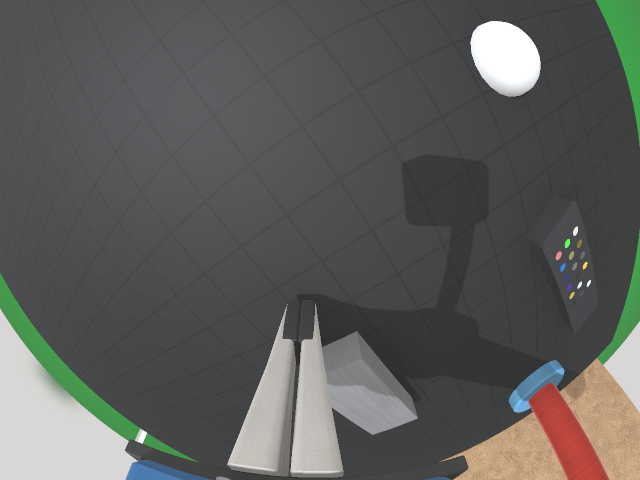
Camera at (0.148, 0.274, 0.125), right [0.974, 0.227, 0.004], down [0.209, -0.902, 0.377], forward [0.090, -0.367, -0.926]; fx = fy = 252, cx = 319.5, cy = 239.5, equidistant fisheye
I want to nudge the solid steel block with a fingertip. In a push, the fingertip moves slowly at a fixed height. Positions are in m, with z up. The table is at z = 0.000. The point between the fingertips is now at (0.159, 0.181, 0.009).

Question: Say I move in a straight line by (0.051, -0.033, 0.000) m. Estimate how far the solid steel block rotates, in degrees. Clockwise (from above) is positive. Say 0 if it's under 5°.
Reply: 12
